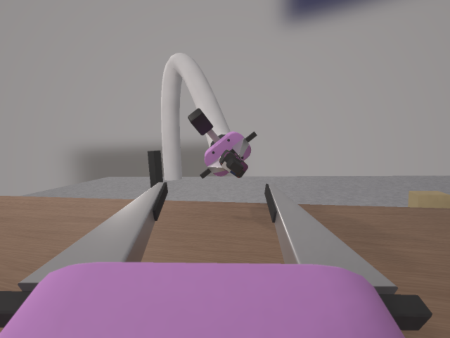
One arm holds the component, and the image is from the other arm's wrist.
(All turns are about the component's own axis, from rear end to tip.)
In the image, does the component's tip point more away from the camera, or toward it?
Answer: Toward
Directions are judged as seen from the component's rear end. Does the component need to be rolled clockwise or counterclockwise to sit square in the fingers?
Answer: Counterclockwise
